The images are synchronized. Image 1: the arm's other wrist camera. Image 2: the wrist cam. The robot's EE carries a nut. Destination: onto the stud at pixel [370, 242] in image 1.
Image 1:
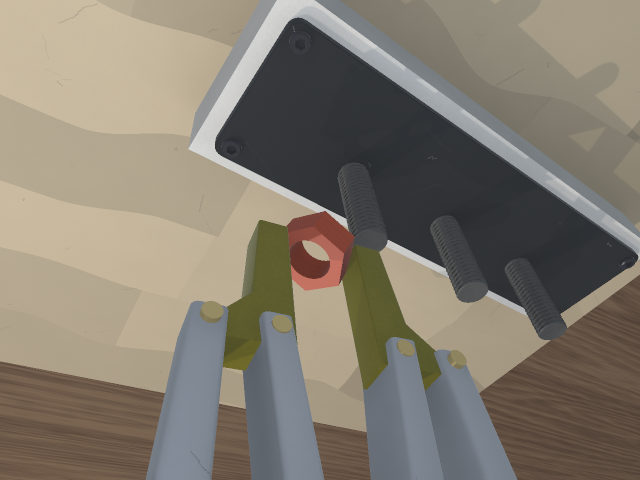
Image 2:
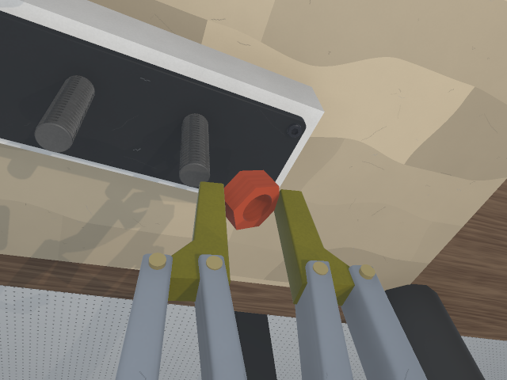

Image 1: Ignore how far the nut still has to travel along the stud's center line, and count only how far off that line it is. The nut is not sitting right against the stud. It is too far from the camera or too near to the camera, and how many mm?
Too near to the camera, by 10 mm.
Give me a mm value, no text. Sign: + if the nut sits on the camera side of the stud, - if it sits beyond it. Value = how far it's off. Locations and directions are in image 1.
10
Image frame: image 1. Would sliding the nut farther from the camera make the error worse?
No
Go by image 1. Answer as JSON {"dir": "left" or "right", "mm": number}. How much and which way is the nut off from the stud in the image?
{"dir": "left", "mm": 15}
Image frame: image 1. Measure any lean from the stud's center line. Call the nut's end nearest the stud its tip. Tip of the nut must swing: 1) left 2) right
1
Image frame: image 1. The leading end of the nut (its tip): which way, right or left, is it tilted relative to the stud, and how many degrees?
Right, 23°
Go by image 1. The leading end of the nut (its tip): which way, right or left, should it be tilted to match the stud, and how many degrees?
Left, 23°
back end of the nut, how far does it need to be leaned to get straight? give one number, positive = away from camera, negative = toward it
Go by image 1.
+17°
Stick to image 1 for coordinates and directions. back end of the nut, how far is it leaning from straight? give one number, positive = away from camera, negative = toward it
-17°
